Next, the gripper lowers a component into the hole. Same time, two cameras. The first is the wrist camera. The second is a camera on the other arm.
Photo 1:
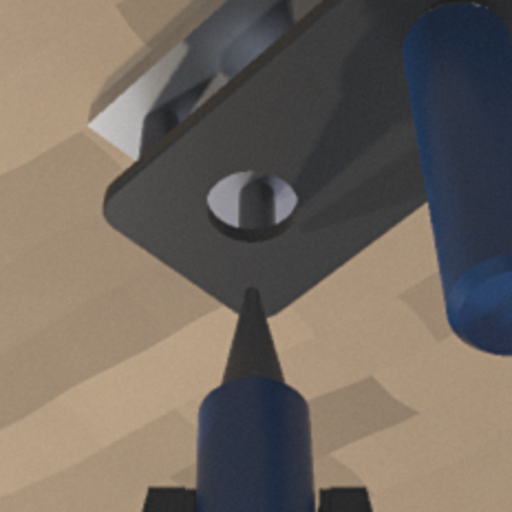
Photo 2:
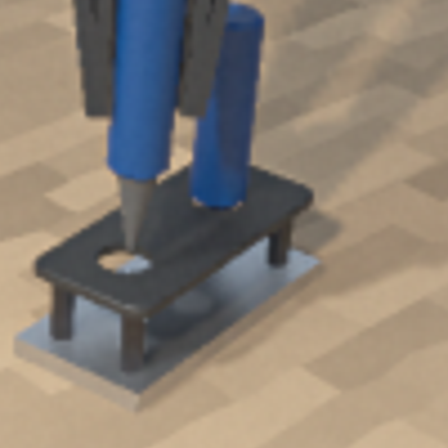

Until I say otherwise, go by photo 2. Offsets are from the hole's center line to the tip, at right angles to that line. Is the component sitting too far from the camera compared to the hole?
No
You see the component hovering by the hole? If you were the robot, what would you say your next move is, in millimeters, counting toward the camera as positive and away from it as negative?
-7.5 mm
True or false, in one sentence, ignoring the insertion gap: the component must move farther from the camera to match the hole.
True, it must move farther from the camera.
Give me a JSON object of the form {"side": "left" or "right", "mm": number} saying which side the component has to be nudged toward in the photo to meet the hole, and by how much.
{"side": "left", "mm": 1.2}
